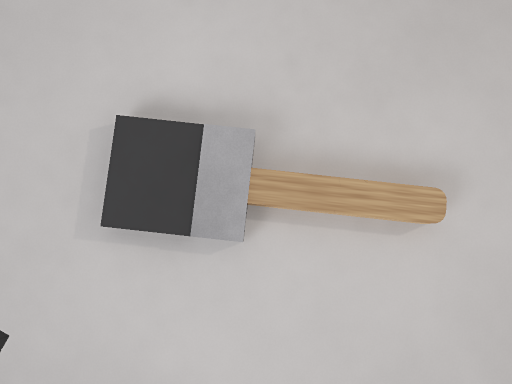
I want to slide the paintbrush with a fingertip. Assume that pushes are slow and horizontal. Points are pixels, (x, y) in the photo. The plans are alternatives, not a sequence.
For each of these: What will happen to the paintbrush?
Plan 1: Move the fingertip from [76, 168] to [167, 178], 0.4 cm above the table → It slides along with almost no turn.
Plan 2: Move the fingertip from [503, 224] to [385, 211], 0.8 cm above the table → It slides along with almost no turn.
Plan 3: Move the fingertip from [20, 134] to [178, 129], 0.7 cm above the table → It slides, and turns clockwise by about 15° (seen from above).
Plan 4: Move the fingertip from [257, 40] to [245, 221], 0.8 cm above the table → It slides, and turns clockwise by about 25° (seen from above).
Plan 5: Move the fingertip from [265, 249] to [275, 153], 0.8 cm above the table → It slides, and turns counterclockwise by about 25° (seen from above).
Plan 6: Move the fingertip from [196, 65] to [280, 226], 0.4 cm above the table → It slides, and turns clockwise by about 25° (seen from above).
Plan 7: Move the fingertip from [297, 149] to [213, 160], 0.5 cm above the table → It slides, and turns counterclockwise by about 10° (seen from above).
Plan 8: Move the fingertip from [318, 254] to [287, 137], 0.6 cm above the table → It slides, and turns counterclockwise by about 30° (seen from above).
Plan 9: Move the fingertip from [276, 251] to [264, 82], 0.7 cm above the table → It slides, and turns counterclockwise by about 50° (seen from above).
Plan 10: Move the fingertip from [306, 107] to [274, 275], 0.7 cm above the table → It slides, and turns clockwise by about 40° (seen from above).
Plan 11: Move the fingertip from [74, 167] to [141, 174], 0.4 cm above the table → It slides along with almost no turn.
